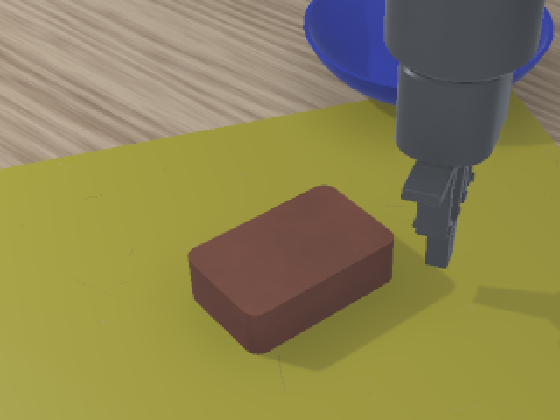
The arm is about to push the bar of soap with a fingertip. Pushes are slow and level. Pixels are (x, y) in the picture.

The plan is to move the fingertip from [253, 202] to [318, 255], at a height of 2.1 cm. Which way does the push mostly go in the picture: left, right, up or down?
right

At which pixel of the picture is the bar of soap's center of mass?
[292, 265]

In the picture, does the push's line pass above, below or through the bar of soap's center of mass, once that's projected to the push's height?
Above it

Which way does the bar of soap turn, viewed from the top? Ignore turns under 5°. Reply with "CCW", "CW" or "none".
CW
